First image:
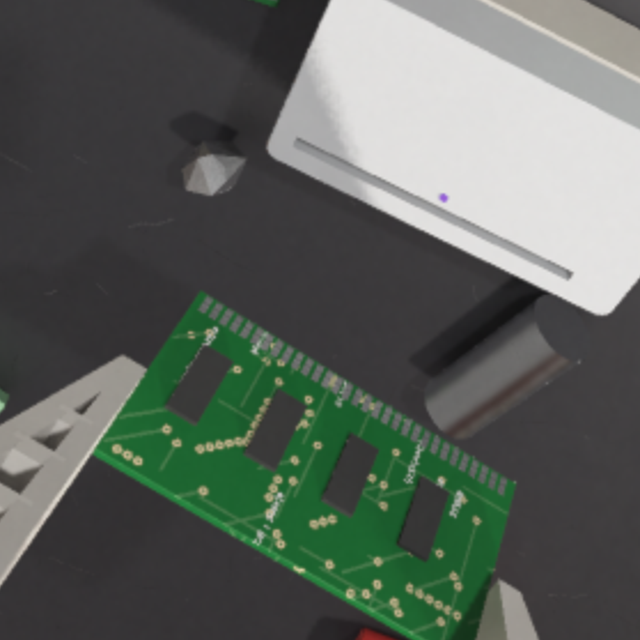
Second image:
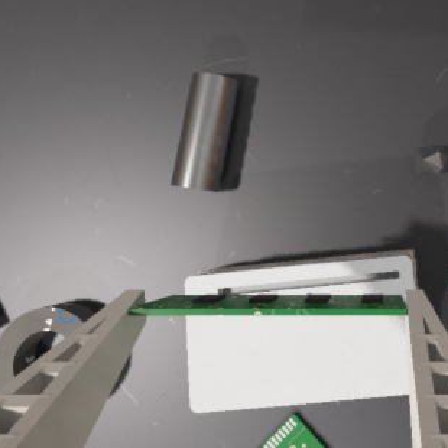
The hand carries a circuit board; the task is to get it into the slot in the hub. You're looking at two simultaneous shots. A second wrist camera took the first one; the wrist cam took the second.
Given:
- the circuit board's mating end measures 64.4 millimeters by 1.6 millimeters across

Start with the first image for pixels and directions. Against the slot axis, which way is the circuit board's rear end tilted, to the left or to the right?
left

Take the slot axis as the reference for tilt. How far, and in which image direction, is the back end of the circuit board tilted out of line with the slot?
4° to the left

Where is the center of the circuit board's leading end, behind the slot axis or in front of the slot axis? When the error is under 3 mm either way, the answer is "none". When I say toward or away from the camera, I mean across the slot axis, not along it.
none

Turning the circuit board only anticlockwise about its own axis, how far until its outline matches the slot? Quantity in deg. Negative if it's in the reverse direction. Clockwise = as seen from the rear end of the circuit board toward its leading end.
6
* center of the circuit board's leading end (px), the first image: (360, 391)
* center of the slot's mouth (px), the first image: (435, 210)
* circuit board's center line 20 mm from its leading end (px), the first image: (320, 482)
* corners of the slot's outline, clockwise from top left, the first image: (297, 137), (574, 272), (568, 281), (292, 146)
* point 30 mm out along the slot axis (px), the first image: (404, 307)
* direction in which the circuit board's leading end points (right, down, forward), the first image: [0.23, -0.56, 0.80]
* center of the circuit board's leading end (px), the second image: (286, 297)
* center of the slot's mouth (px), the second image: (308, 283)
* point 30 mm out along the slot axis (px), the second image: (292, 291)
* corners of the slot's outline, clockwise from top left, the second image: (217, 288), (398, 270), (399, 278), (218, 296)
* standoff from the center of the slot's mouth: 52.6 mm
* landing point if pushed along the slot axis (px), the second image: (315, 282)
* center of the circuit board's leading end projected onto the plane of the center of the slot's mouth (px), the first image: (424, 205)
